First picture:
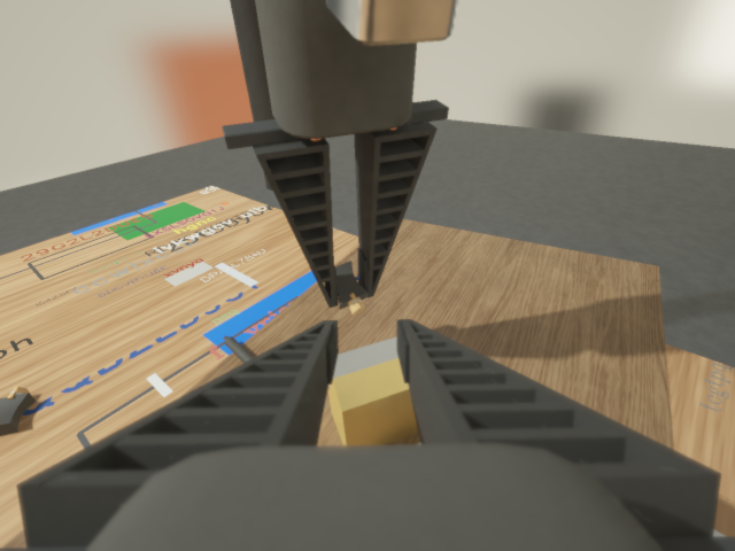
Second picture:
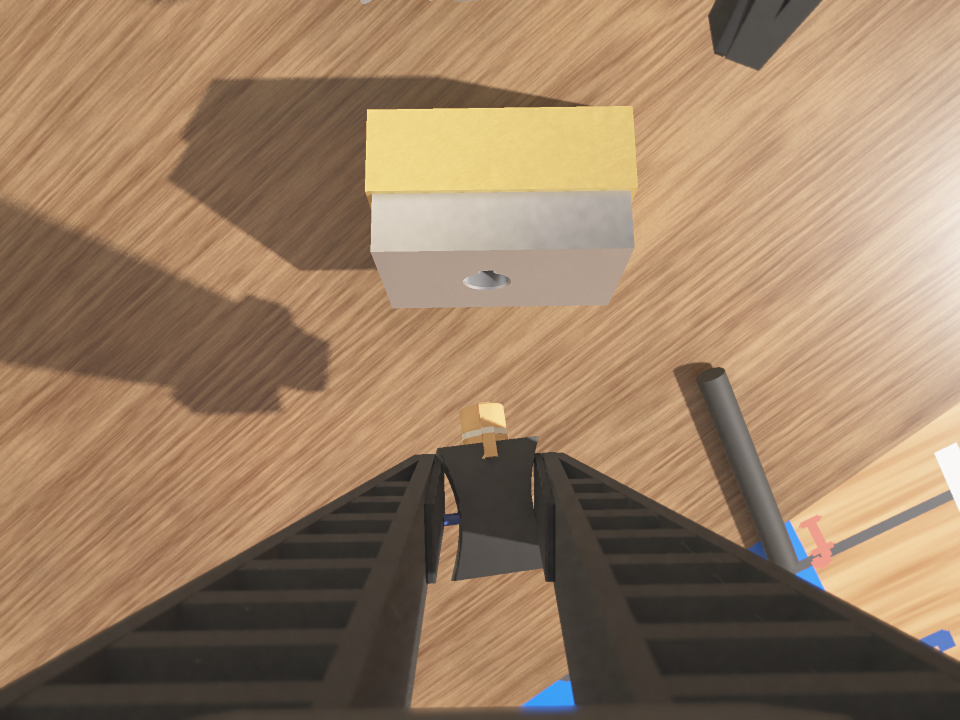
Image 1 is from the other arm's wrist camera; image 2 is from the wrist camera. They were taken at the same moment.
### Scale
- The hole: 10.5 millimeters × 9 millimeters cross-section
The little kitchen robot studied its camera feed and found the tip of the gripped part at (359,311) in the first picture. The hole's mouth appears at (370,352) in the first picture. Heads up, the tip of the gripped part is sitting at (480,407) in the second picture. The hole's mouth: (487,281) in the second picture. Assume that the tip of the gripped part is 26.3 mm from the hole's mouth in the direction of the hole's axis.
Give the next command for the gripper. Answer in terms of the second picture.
Tilt the gripped part's tail end 7° to the left, pivoting on its tip. Twist it 6° anticlockwise, as seen from its tail end. Move the gripped part 1.6 mm to the right. Then slide it straight in.
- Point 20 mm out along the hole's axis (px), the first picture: (359,321)
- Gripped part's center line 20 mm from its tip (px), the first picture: (345,284)
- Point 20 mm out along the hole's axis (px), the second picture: (488,376)
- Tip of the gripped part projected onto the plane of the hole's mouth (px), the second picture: (479,282)
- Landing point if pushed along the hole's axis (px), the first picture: (373,351)

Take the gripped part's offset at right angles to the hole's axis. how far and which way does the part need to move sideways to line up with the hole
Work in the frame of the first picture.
1.5 mm left
